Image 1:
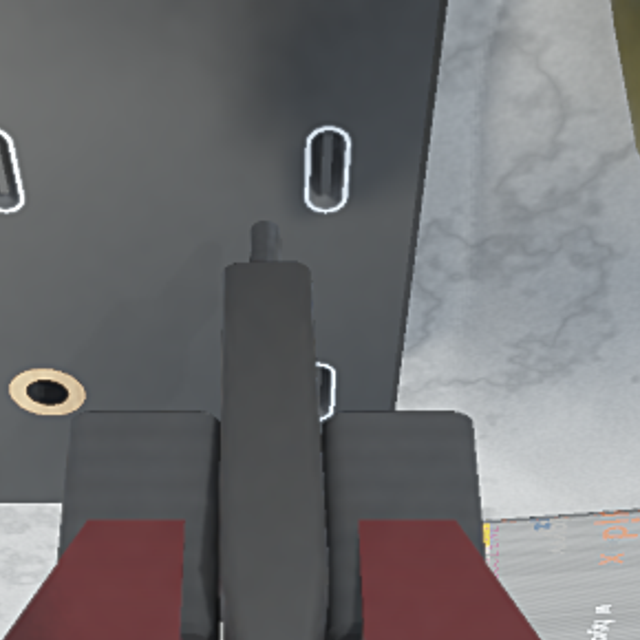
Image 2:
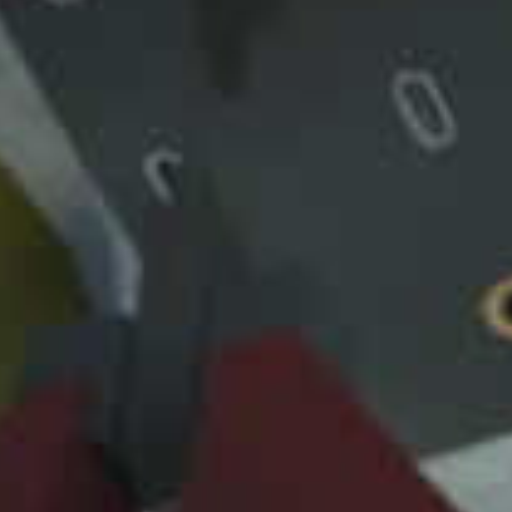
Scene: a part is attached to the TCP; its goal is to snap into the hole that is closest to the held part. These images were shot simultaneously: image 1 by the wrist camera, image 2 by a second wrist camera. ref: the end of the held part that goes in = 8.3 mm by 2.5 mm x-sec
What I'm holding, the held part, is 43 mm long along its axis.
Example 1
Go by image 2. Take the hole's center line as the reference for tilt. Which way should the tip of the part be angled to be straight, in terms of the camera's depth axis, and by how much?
Away from the camera, 8°
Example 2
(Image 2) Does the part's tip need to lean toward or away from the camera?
It needs to lean away from the camera.
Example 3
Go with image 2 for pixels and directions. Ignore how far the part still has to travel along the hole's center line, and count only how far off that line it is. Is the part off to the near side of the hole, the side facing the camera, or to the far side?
near
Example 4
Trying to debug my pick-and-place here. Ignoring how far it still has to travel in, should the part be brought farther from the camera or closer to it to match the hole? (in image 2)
Farther
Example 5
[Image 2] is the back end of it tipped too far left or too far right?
right
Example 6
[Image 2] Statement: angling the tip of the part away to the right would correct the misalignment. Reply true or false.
true
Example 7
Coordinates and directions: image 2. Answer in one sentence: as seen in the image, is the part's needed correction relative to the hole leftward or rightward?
Its needed correction is leftward.
